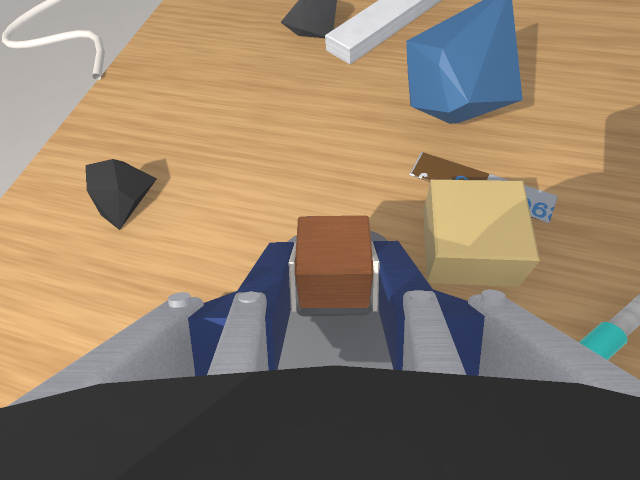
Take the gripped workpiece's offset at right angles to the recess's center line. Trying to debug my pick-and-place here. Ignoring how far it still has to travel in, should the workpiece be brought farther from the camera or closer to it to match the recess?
Farther
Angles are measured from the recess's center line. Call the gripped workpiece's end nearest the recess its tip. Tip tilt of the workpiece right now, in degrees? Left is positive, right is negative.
+3°
